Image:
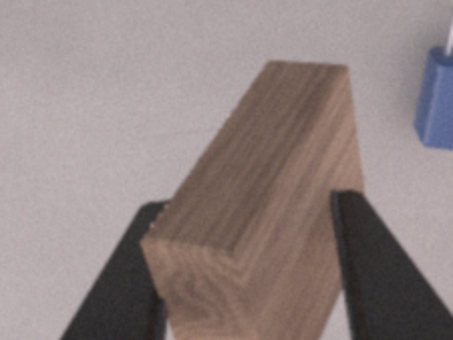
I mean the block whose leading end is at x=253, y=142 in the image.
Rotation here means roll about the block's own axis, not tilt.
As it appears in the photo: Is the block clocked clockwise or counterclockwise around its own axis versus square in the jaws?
clockwise

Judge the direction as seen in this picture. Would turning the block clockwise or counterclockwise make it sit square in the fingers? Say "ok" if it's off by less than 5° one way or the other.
counterclockwise

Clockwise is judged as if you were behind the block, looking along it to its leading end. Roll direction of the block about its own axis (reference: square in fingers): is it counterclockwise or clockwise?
counterclockwise
